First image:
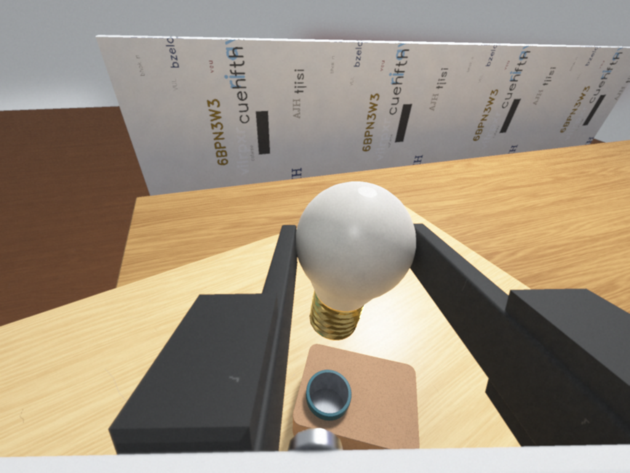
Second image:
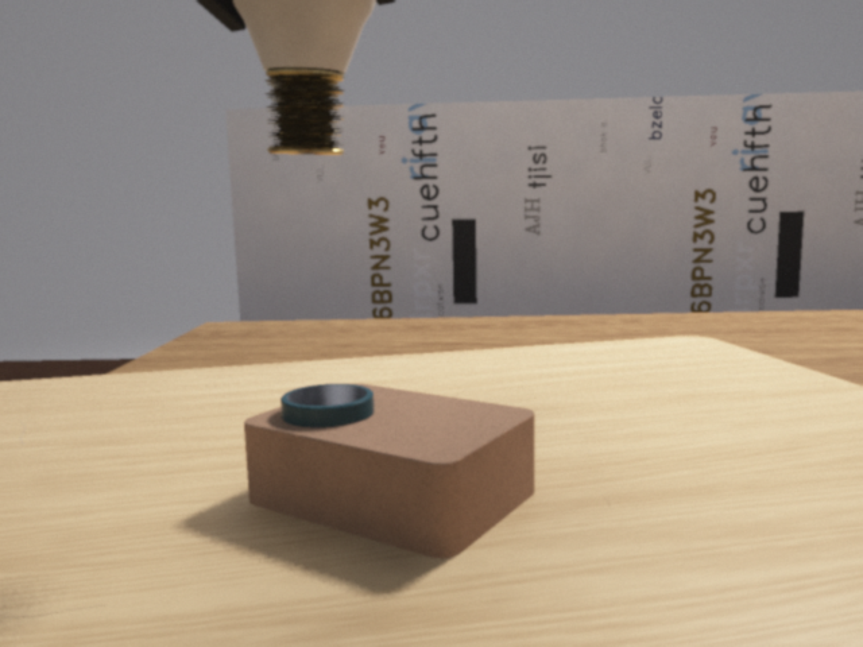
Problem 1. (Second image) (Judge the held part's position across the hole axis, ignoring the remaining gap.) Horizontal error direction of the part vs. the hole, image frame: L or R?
L

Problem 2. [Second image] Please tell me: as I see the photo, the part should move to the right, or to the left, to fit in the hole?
To the right

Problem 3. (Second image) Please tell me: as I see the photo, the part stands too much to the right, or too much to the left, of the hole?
Too much to the left

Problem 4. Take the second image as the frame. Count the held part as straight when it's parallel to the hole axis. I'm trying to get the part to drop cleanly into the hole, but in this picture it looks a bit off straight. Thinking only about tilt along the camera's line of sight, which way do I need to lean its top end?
Away from the camera

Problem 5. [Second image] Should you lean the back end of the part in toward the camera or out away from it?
away

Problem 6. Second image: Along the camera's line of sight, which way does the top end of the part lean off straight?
Toward the camera

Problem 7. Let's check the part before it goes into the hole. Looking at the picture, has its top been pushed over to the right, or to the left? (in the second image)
Right

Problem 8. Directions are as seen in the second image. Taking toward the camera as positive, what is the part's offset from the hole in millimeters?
-3 mm

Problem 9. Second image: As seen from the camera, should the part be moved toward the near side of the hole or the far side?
near

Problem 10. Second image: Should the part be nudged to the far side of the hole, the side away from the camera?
No
